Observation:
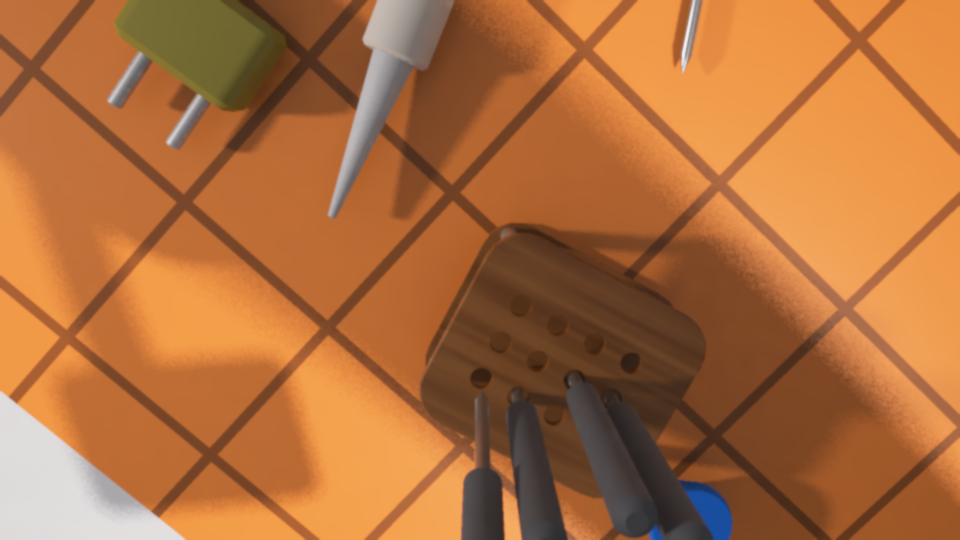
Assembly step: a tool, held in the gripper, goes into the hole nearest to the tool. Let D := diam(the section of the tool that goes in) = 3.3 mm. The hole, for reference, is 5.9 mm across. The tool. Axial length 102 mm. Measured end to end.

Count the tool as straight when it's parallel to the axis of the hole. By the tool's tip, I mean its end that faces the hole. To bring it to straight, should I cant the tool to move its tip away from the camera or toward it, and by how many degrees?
Tip away from the camera, 8°
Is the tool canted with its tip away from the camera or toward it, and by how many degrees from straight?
Tip toward the camera, 8°
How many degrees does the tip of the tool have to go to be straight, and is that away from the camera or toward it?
8°, away from the camera
